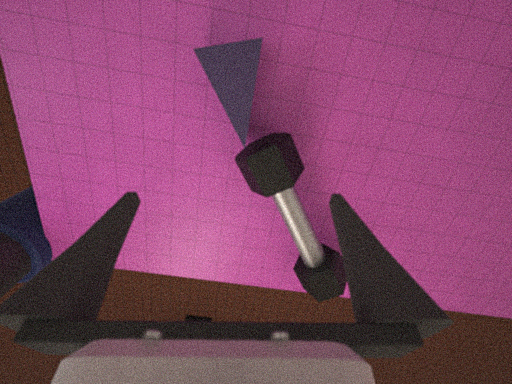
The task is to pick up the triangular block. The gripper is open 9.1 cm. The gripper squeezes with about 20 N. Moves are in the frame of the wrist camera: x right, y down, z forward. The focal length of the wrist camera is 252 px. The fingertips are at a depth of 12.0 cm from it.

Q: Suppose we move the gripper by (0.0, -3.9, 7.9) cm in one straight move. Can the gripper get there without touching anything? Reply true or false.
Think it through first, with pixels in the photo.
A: Path of the gripper's tip: (234, 197) to (243, 145)
Height above the table: 13.0 cm to 4.1 cm
Nothing is in the way.
Answer: true
